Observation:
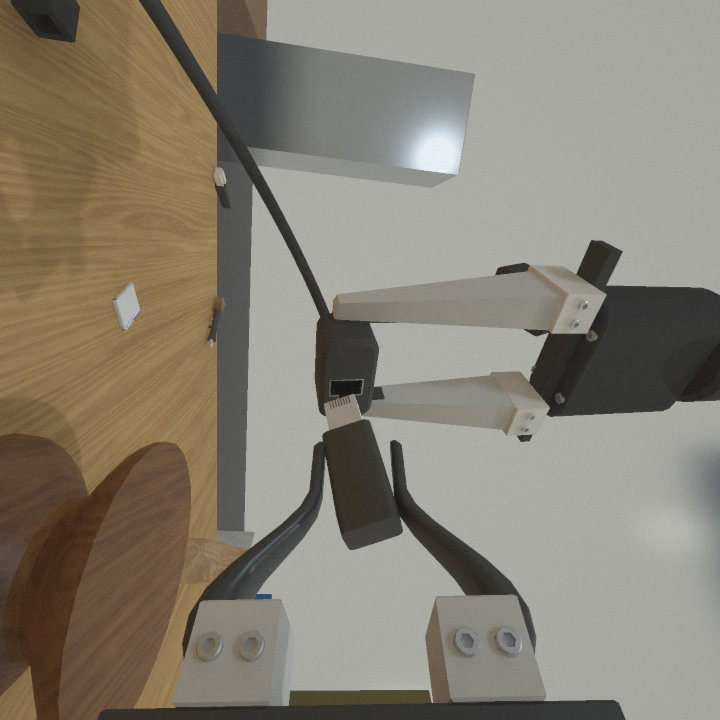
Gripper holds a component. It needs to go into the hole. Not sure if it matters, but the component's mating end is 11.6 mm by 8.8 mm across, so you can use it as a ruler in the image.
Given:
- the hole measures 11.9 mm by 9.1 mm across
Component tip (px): (341, 404)
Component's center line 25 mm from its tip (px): (354, 458)
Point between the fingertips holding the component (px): (357, 445)
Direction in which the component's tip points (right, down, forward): [-0.21, -0.61, 0.76]
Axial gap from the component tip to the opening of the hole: 5.8 mm
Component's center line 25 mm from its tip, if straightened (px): (351, 456)
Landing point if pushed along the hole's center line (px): (339, 393)
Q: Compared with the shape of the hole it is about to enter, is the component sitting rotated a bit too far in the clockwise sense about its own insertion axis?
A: No
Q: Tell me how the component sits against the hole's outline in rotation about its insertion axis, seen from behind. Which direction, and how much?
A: Counterclockwise, 20 degrees
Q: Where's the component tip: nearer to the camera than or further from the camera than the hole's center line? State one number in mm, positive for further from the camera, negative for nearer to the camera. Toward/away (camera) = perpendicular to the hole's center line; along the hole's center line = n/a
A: 2.3
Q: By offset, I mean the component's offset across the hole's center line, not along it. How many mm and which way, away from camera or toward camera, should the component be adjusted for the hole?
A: 2.3 mm toward the camera.
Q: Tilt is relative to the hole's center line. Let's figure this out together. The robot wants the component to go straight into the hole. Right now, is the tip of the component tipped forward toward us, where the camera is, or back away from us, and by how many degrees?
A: Forward toward us, 3 degrees.
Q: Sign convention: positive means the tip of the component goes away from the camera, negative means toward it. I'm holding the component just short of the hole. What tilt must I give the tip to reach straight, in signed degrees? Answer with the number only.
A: 3
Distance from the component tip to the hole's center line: 3.9 mm
